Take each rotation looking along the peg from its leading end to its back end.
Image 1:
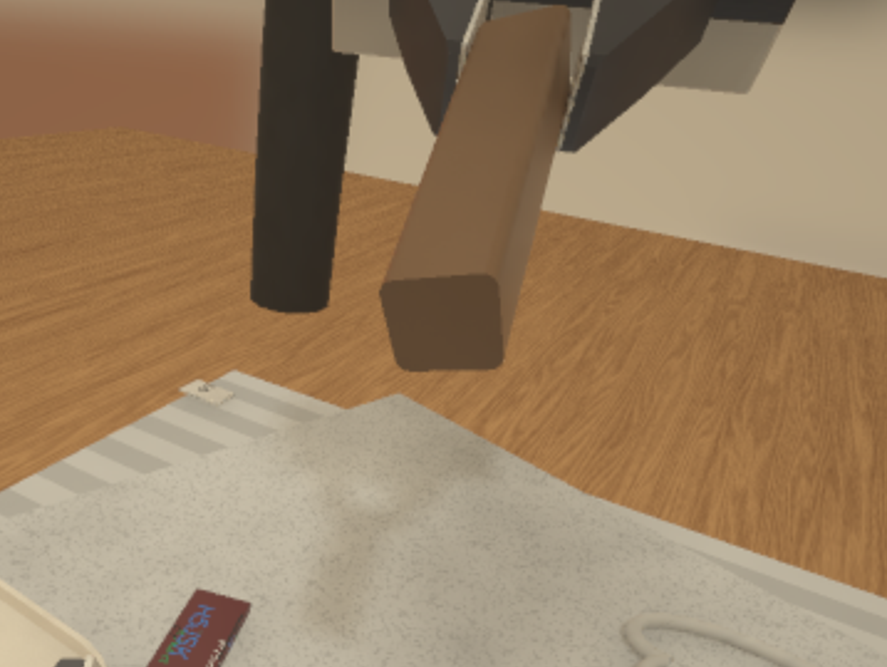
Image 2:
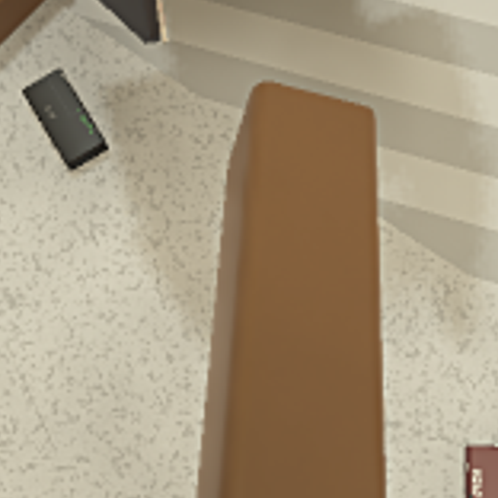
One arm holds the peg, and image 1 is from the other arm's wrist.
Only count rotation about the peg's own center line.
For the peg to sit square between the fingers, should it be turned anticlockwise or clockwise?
clockwise

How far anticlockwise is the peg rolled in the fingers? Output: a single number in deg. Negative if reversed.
16.0
